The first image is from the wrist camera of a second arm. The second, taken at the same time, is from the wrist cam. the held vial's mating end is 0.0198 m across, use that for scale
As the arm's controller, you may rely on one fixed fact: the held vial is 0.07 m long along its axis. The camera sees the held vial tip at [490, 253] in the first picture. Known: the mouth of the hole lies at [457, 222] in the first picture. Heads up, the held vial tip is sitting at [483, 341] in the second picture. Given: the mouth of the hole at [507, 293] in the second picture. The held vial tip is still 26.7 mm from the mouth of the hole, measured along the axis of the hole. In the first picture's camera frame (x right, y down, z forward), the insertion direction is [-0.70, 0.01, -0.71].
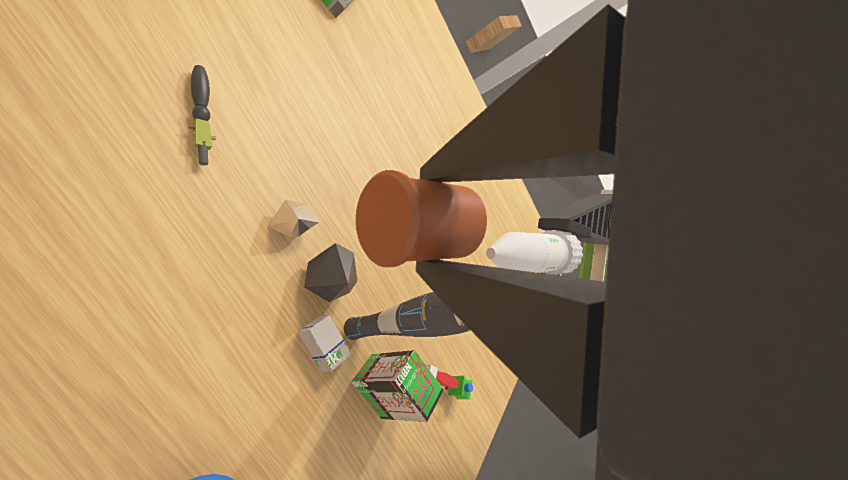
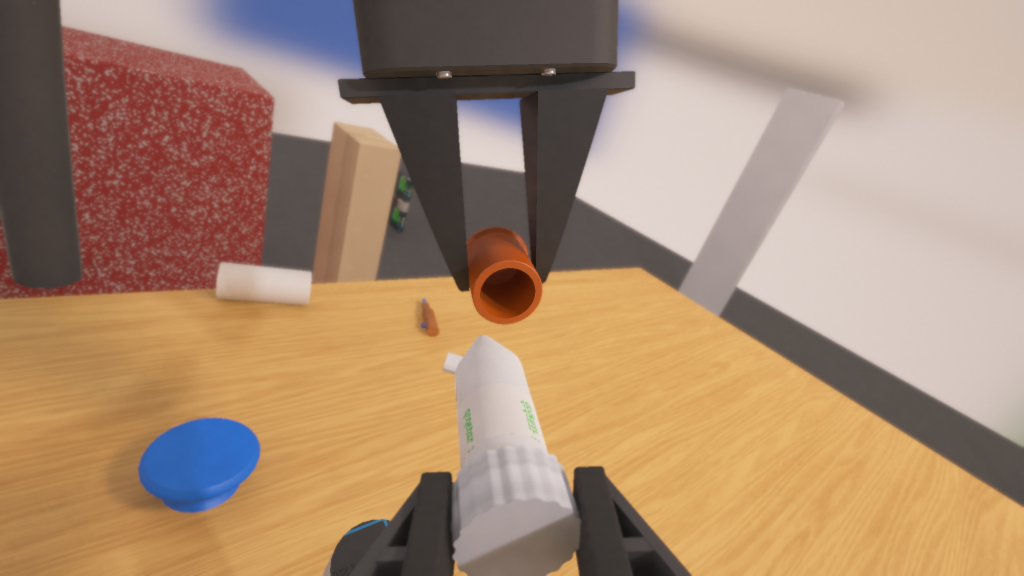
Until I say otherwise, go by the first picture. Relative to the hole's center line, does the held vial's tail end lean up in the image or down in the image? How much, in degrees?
Down, 2°
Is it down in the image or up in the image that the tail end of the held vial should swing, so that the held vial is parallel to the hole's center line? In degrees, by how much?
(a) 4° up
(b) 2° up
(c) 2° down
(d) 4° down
b
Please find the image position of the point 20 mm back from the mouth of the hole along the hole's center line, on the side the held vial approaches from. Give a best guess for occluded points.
[488, 223]
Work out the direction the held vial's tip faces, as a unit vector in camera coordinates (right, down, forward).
[-0.70, -0.02, -0.71]
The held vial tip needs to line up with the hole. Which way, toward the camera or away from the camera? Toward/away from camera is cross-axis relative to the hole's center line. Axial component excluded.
Toward
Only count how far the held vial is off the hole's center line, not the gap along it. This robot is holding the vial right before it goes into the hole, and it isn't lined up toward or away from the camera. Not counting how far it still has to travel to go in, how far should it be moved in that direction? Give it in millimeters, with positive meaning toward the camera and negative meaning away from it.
+3.6 mm
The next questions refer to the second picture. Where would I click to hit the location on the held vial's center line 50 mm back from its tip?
[504, 461]
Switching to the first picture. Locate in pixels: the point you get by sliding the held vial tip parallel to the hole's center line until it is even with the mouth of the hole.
[450, 255]
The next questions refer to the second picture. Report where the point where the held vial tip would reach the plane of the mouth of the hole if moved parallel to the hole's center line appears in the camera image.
[474, 303]
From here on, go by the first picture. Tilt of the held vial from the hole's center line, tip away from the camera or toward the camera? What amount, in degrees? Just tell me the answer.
0°
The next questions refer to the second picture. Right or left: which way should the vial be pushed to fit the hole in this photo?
It should be pushed to the right.
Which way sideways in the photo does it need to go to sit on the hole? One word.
right
